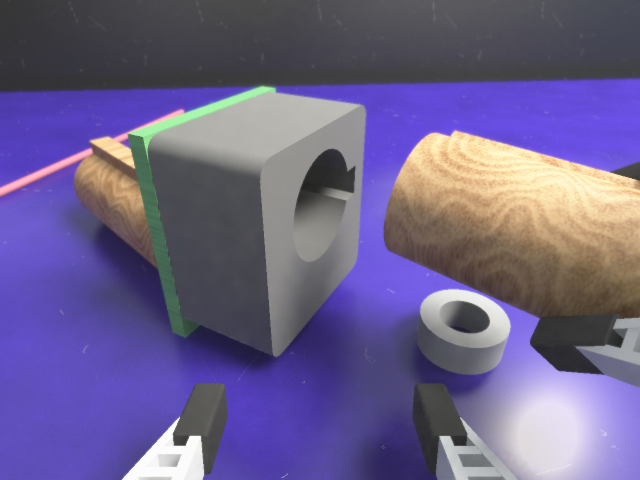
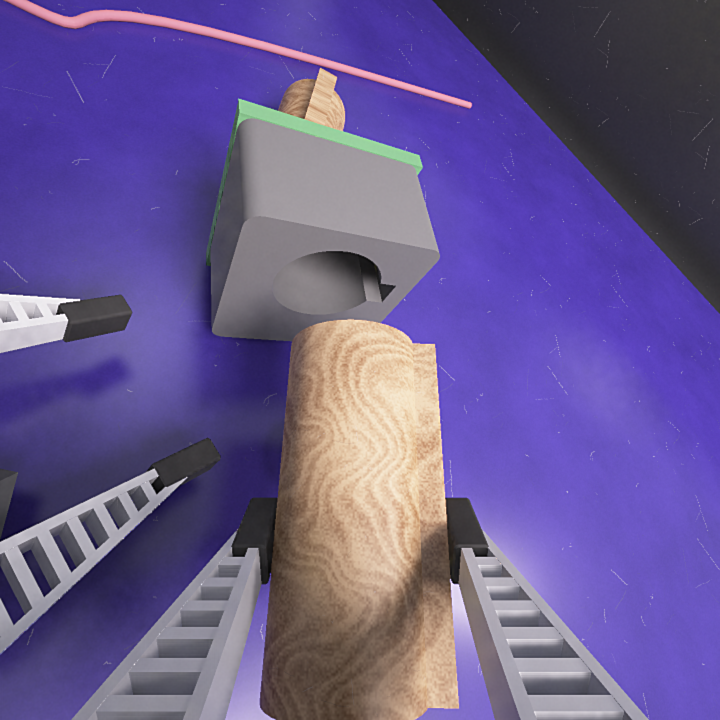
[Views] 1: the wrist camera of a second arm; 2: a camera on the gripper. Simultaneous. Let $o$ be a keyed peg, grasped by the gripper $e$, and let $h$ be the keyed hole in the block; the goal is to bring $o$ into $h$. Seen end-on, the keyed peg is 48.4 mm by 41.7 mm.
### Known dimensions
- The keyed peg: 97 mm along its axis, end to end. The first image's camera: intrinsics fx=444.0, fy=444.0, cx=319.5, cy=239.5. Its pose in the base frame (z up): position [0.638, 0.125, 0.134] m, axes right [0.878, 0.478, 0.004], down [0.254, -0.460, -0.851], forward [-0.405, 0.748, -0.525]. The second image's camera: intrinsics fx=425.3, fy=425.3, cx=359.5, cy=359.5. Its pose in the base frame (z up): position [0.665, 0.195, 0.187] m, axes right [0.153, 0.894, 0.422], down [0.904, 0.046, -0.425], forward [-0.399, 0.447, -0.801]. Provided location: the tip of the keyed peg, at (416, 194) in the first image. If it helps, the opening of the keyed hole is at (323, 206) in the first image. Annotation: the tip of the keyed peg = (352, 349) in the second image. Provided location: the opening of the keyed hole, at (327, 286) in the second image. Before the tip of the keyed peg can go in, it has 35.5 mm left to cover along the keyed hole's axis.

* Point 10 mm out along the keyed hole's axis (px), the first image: (346, 212)
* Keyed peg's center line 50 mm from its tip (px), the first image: (577, 253)
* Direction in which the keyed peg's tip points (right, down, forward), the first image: [-0.79, -0.37, 0.48]
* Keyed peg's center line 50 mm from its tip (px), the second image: (348, 501)
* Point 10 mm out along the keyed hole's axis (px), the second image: (330, 307)
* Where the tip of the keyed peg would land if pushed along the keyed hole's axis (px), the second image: (338, 265)
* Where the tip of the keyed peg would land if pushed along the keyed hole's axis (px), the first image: (322, 174)
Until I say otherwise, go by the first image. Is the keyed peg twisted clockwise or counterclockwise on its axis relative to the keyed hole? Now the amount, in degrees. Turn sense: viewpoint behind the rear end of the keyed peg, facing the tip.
Counterclockwise, 25 degrees
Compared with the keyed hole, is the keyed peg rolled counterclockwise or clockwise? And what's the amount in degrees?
Counterclockwise, 25 degrees
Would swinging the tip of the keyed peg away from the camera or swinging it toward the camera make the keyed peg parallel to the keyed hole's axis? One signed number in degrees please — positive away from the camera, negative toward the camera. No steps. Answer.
-6
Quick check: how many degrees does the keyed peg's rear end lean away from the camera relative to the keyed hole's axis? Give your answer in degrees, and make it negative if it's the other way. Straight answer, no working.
-6
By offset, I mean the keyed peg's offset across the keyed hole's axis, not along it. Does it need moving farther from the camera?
Yes.
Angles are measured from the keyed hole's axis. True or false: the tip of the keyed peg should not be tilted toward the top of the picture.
True
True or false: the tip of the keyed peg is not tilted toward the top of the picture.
False
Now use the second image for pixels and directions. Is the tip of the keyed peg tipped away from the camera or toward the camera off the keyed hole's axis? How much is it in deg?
Away, 1 degree
